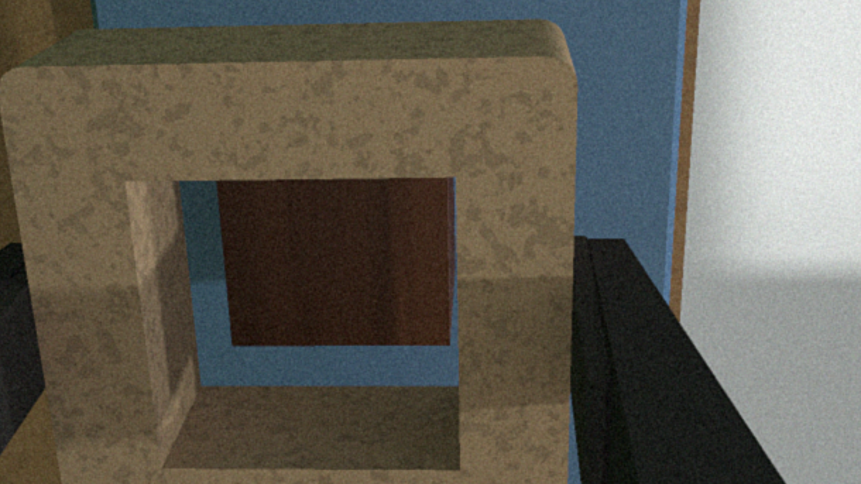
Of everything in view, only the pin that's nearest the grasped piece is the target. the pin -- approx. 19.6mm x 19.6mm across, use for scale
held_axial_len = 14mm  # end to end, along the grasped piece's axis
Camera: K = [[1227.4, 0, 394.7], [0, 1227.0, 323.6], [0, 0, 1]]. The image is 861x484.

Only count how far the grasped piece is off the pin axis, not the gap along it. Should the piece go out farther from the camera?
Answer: Yes
